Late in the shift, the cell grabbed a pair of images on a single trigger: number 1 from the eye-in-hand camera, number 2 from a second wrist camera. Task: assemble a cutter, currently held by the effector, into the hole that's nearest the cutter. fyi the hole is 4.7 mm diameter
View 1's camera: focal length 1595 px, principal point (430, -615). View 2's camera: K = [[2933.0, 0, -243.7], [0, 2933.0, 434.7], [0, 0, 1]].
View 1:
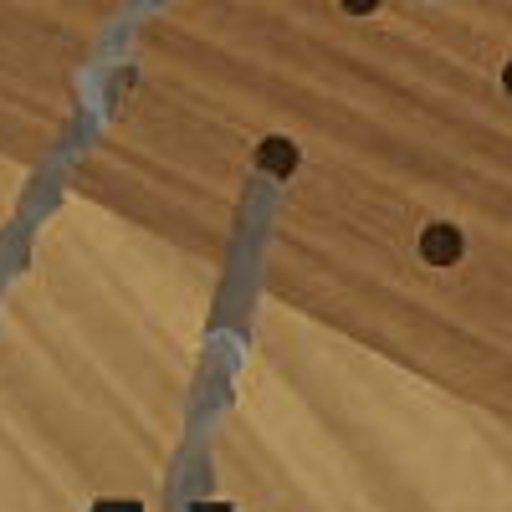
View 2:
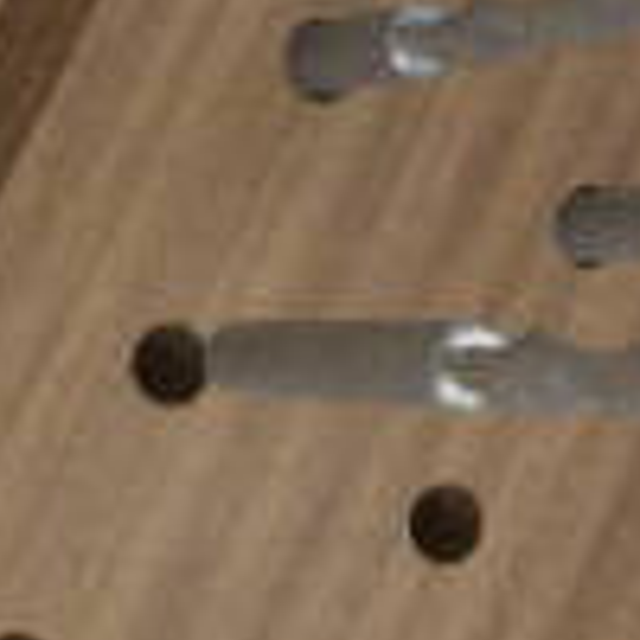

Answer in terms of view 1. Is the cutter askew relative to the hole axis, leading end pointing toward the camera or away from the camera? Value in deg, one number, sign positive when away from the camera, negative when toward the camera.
-2
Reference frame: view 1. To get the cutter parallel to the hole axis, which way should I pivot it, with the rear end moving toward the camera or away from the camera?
toward
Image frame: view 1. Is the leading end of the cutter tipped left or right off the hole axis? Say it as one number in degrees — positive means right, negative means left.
-1
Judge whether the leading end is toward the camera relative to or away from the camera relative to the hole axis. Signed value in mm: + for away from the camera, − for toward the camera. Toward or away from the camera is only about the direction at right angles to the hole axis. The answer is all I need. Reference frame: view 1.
-0.4
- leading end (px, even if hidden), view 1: (262, 188)
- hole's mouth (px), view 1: (276, 157)
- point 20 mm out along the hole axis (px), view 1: (247, 262)
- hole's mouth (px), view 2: (170, 364)
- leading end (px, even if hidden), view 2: (237, 357)
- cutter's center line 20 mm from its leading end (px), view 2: (412, 364)
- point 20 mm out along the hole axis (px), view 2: (340, 367)
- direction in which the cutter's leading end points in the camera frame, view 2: [-0.24, -0.04, 0.97]
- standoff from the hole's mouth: 7.4 mm
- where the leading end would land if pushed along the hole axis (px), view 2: (179, 357)
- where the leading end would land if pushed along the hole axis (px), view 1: (272, 152)
